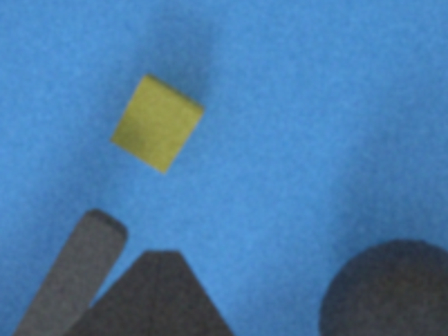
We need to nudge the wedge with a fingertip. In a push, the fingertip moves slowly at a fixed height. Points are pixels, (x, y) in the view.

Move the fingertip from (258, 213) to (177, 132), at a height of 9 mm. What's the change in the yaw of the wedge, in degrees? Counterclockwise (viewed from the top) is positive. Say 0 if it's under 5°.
0
